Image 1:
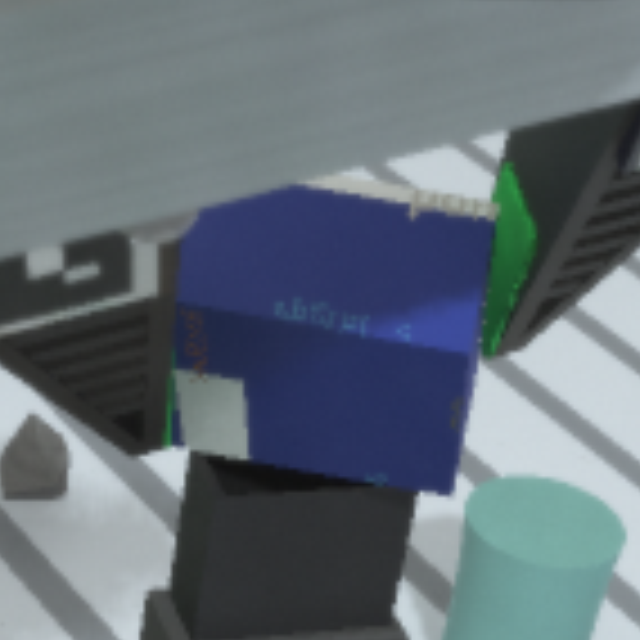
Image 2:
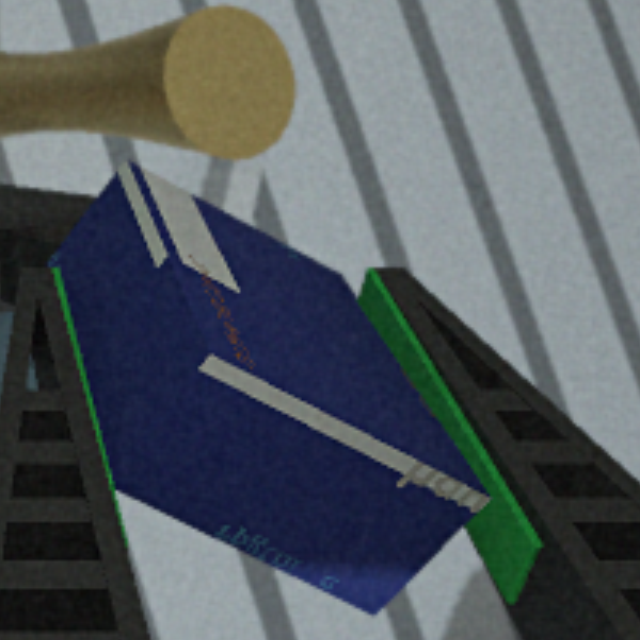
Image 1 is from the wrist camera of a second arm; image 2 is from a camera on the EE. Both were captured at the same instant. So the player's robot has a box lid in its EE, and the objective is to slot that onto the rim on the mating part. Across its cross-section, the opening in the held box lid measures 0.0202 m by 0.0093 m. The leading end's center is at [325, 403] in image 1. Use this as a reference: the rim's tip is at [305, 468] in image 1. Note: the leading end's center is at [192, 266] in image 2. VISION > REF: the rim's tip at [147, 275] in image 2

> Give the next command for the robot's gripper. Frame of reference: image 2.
Swing the box lid's rear end 32° toward the top of the picture and 11° further from the camera, pivoting on its leading end. Roll it 29° anticlockwise, as seen from its rear end. Move the box lid 1.7 mm toward the bottom of the picture and 1.0 mm nearer to the camera. Then push it straight on.
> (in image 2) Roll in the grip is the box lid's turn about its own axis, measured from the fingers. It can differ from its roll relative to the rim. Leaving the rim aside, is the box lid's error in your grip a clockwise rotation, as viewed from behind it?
Yes
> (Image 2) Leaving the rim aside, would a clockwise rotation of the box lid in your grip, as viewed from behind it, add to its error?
Yes
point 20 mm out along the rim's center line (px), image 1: [343, 259]
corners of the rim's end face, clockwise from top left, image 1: [189, 451], [389, 440], [420, 486], [215, 499]
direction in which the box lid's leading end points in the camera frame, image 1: [-0.06, 0.45, 0.89]
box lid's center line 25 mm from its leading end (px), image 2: [293, 485]
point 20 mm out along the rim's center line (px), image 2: [288, 309]
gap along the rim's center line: 5.5 mm
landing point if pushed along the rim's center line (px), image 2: [158, 259]
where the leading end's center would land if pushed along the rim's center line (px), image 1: [315, 459]
